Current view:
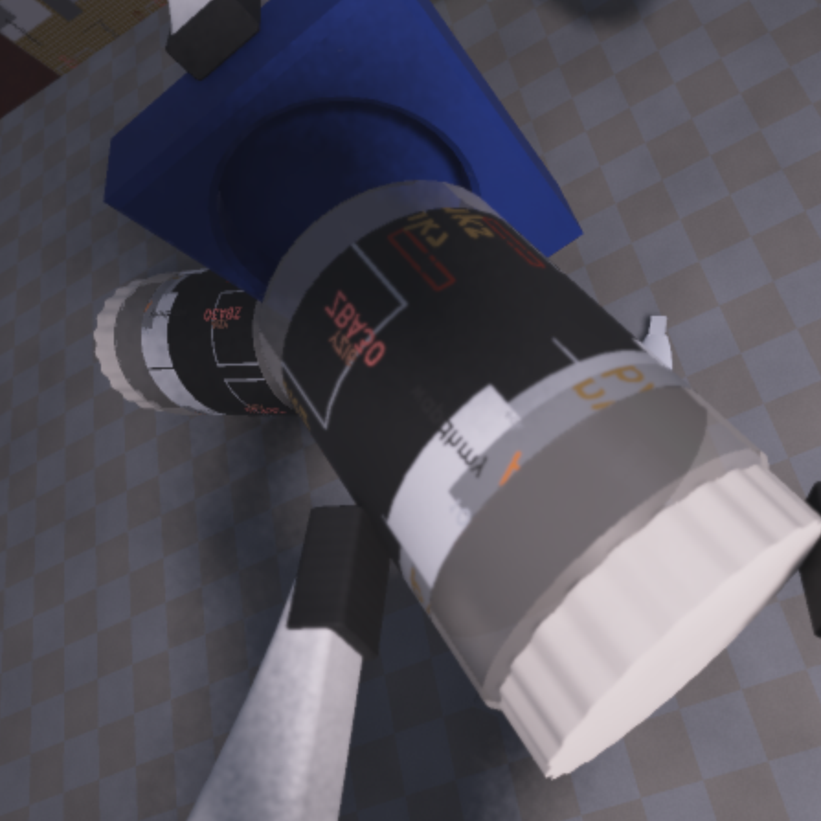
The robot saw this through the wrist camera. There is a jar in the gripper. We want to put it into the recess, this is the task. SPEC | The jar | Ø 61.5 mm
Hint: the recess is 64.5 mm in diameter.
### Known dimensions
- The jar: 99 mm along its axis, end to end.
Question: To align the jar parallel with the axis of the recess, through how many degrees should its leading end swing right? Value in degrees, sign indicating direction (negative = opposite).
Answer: 19

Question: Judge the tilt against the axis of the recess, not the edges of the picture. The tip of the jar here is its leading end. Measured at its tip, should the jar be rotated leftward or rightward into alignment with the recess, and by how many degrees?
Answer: Rightward, 19°

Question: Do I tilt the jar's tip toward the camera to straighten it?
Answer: Yes.

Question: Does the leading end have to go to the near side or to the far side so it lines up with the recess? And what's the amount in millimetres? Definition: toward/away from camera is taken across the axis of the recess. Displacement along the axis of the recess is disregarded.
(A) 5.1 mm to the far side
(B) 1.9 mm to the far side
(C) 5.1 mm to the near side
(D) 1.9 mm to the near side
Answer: A

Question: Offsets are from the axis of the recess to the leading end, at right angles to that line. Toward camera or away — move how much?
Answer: 5.1 mm away from the camera.

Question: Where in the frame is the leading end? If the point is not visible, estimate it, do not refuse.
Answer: (395, 303)

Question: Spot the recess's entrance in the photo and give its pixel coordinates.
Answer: (356, 224)

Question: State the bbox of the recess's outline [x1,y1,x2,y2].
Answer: [217, 105, 475, 314]

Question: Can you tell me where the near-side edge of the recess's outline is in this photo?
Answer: (326, 106)

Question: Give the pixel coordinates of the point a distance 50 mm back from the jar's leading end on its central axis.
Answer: (519, 447)

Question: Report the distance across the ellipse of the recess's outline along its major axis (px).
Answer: 258 px

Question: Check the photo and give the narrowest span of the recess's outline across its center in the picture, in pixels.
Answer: 208 px

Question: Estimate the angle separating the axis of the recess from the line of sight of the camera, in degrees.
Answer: 36°

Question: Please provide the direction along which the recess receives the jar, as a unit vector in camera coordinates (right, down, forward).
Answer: [-0.32, -0.77, 0.55]

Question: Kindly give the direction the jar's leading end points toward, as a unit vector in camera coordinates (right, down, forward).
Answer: [-0.61, -0.64, 0.46]

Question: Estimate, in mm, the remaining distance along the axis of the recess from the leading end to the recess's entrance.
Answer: 37.7 mm

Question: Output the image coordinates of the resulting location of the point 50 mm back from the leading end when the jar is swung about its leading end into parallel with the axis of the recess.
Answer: (440, 483)
